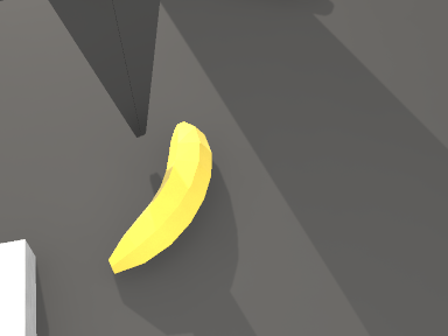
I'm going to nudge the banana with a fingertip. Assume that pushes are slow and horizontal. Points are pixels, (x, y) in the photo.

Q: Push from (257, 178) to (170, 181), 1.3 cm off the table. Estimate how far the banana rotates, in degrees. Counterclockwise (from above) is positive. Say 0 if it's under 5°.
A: 21
